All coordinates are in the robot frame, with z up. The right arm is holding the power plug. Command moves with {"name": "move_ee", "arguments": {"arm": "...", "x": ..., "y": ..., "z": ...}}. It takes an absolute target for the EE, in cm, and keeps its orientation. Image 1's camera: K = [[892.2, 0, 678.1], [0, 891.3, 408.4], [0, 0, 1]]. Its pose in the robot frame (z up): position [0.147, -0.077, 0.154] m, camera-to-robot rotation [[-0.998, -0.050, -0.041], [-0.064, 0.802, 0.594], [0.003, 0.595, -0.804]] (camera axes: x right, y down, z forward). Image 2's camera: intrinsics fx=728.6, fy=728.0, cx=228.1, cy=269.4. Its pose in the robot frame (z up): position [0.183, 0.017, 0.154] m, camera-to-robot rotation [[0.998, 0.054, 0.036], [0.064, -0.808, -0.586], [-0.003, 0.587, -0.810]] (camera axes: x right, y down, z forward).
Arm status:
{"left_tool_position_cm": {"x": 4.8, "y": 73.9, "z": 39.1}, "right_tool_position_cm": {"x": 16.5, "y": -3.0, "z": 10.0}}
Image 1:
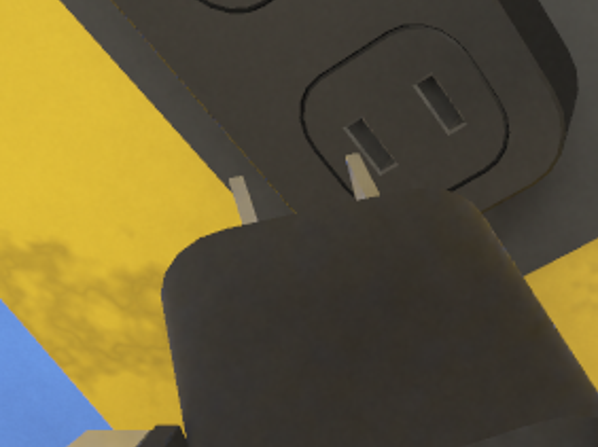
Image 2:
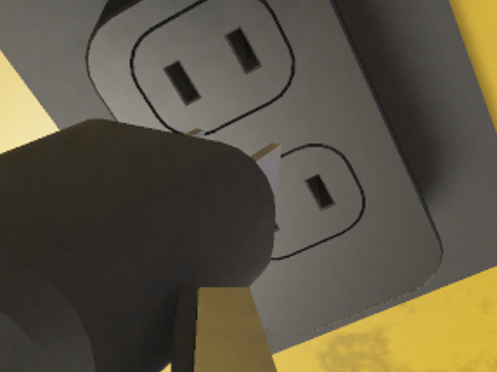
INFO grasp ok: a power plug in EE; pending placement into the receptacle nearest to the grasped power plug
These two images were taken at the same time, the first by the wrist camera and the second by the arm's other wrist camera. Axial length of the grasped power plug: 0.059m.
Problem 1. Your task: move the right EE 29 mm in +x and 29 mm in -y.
{"name": "move_ee", "arguments": {"arm": "right", "x": 19.4, "y": -5.9, "z": 10.0}}
